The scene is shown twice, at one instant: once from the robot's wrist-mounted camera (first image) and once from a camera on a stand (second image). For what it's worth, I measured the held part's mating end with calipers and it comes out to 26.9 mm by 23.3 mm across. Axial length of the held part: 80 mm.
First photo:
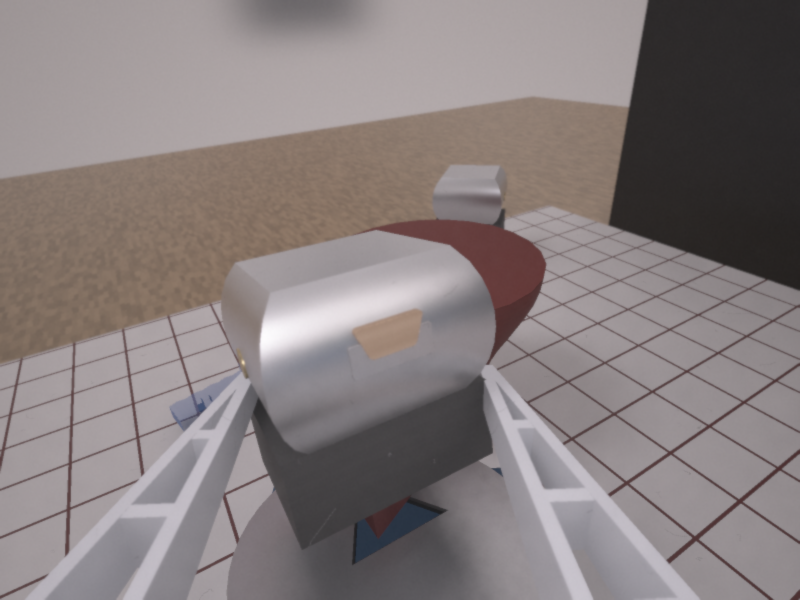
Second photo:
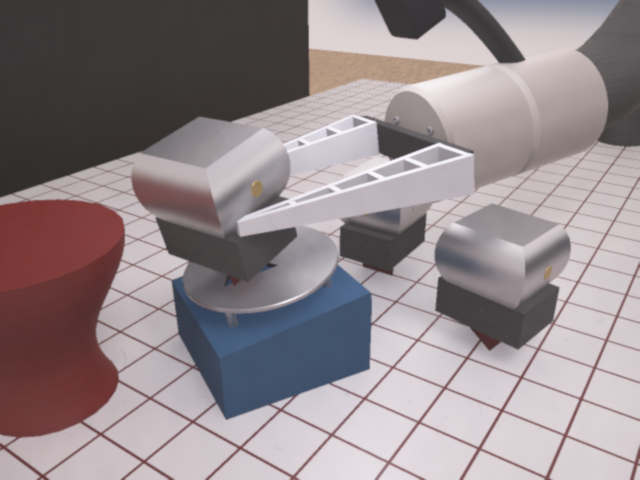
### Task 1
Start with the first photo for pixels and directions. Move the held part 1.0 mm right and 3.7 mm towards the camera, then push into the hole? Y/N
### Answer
No. Tilt the held part's back end 4.2° right and 3.8° towards the camera, pivoting on its tip. Roll it 26.5° clockwise, as seen from its back end. Then make that move, and push it straight in.
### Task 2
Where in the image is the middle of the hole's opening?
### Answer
(386, 514)
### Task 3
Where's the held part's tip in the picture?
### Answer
(381, 501)
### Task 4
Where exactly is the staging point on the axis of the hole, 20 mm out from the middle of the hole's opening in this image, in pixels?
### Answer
(381, 462)
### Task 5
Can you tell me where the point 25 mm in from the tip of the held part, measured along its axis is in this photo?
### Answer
(368, 433)
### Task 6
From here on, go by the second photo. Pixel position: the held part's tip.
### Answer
(239, 268)
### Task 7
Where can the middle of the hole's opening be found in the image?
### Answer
(245, 268)
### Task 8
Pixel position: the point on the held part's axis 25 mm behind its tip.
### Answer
(228, 232)
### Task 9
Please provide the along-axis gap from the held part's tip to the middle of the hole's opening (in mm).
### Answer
1.8
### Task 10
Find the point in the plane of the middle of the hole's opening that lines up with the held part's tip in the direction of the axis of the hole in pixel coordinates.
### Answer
(240, 271)
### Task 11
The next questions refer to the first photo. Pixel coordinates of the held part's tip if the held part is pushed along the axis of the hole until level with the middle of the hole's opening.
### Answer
(381, 506)
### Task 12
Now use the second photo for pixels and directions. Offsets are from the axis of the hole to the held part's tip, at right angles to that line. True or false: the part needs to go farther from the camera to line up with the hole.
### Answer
True
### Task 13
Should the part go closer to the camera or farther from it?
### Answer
Farther
